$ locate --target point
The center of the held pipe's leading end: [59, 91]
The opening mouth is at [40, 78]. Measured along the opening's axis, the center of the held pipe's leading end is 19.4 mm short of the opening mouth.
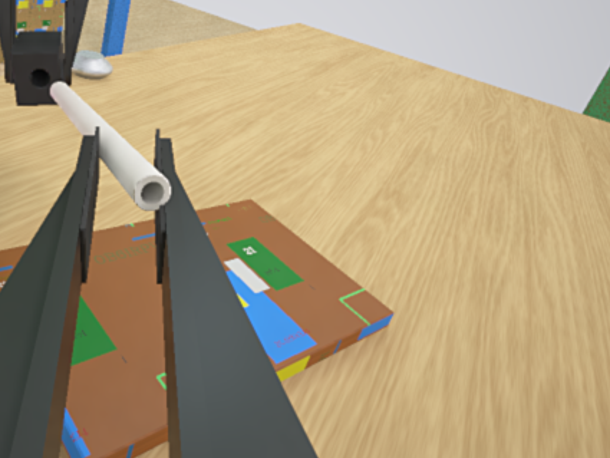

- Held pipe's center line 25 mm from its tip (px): [70, 103]
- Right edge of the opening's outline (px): [50, 80]
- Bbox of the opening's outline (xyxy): [30, 68, 50, 87]
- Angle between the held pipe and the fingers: 22 deg
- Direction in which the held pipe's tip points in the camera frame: [-0.35, -0.27, 0.89]
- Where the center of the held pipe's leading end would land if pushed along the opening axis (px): [61, 74]
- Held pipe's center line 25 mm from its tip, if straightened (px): [57, 116]
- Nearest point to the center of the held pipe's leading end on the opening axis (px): [36, 94]
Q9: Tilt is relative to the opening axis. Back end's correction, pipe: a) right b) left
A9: b
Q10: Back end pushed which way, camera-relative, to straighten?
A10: Away from the camera.
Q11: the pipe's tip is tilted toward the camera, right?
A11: no
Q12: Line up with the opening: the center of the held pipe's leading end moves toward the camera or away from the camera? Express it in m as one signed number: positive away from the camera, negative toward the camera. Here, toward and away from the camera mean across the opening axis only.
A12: 0.0029
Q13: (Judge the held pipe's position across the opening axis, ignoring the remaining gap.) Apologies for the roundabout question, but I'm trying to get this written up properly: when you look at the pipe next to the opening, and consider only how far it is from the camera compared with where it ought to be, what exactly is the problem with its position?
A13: It's too close to the camera
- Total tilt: 14 deg
